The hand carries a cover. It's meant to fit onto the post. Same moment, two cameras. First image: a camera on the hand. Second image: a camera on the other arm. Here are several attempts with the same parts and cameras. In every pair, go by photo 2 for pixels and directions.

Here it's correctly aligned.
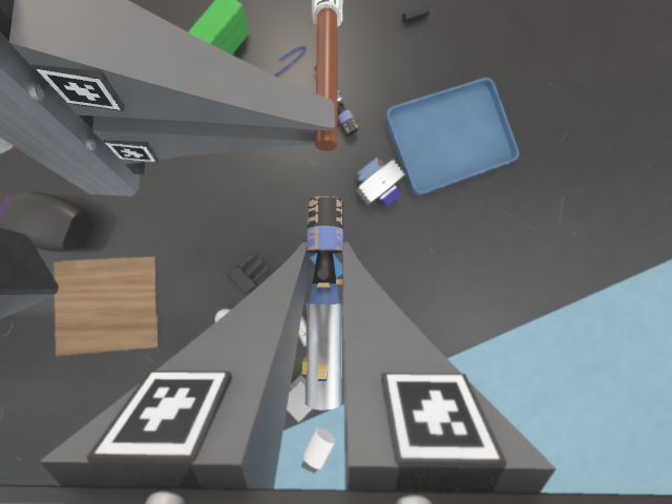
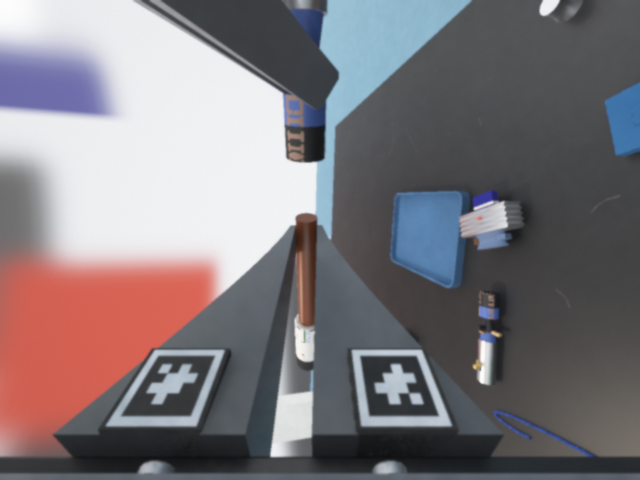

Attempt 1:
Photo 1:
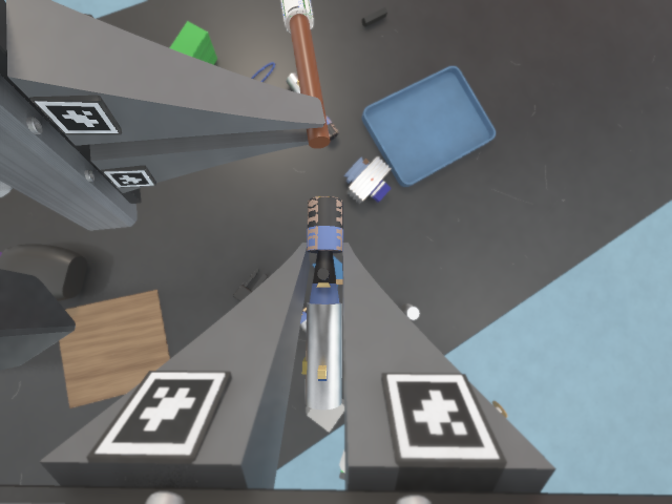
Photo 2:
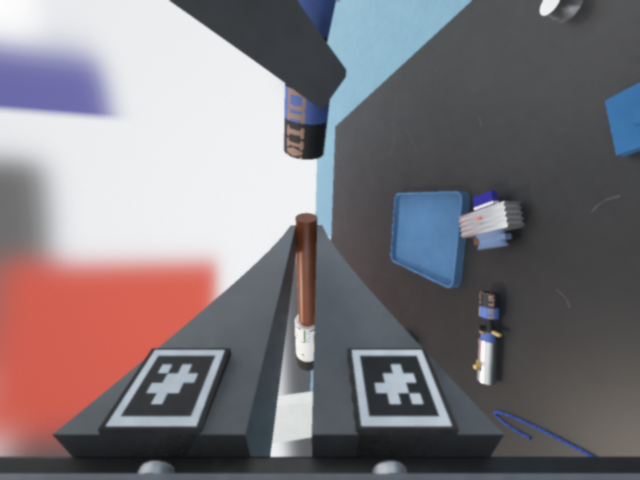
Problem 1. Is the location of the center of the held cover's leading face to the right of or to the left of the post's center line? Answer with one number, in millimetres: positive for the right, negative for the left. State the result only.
-1
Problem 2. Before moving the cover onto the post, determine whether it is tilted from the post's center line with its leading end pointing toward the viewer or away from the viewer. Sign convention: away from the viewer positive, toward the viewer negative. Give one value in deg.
9
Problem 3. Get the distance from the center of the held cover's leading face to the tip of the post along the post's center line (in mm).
32 mm

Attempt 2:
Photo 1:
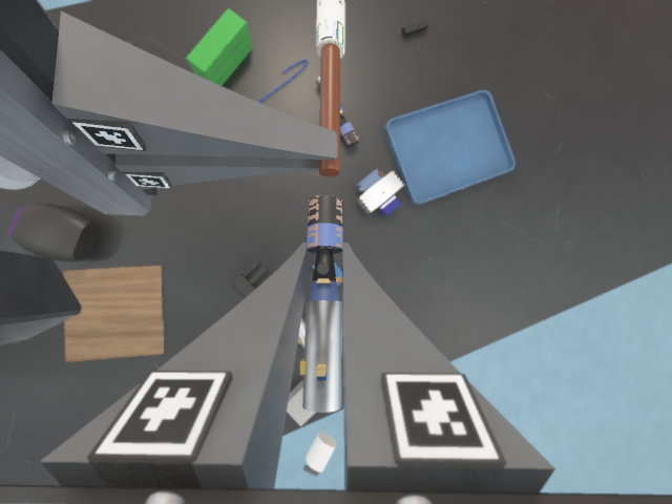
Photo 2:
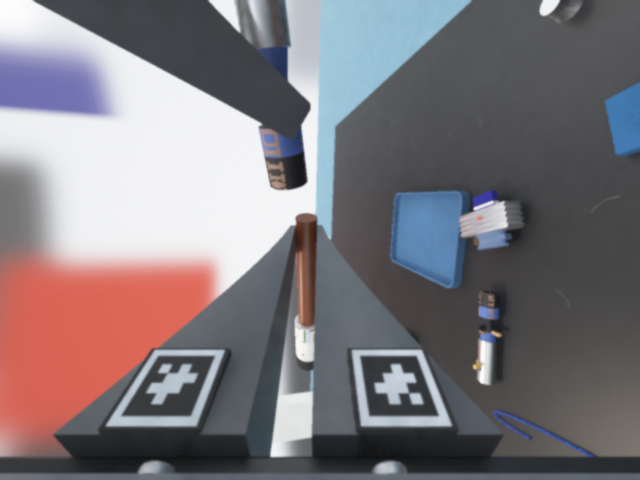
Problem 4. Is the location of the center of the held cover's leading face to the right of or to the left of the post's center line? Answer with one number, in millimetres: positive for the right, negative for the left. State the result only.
-7
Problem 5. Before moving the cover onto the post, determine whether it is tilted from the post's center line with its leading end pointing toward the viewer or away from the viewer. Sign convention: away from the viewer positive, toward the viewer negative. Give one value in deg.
2
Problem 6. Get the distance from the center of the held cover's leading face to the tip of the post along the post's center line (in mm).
18 mm

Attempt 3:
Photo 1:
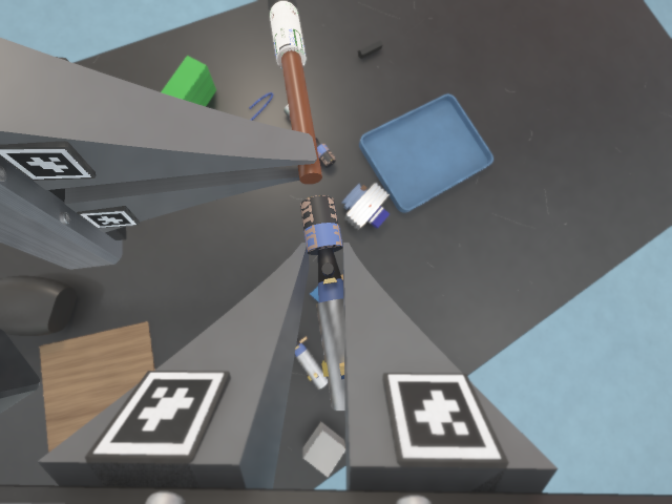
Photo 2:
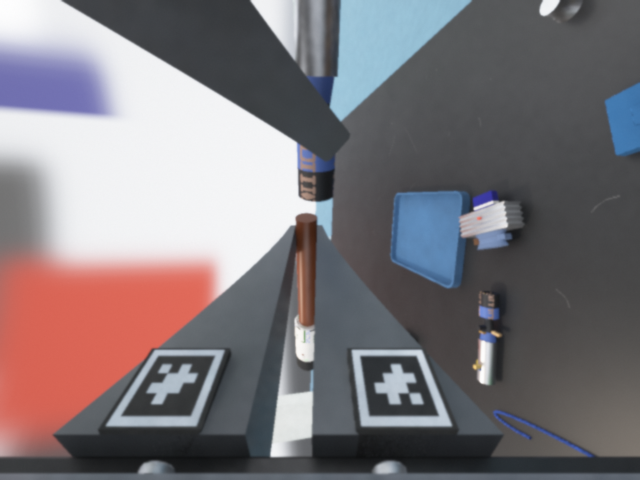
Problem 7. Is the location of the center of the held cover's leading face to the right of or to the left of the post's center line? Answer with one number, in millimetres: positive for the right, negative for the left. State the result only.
5
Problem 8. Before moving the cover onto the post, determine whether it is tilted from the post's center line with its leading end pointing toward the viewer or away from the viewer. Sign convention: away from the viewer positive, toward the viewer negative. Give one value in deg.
0
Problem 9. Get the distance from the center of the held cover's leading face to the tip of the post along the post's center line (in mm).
11 mm

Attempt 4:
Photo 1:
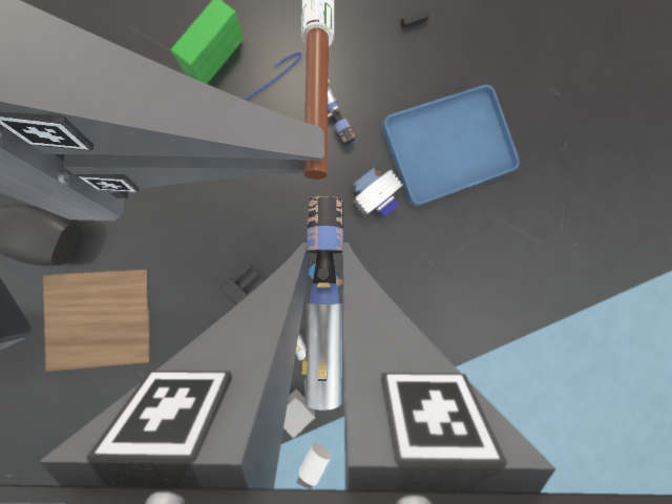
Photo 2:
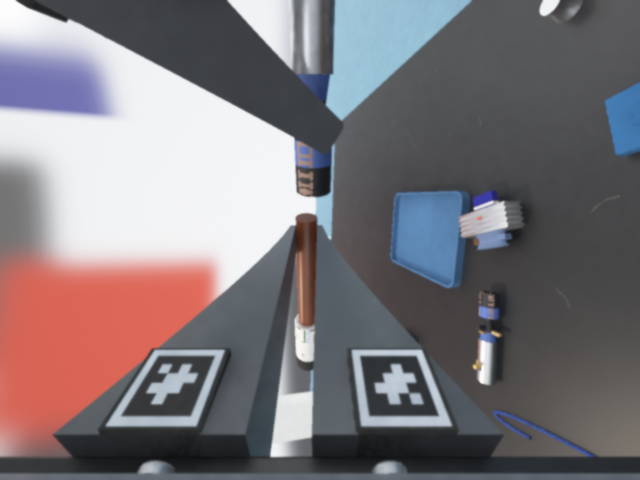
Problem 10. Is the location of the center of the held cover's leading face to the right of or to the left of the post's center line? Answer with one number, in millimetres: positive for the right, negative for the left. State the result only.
4
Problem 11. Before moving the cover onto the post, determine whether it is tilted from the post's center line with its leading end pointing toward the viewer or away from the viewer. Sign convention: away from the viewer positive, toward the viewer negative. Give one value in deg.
0
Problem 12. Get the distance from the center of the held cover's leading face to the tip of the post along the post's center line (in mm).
11 mm
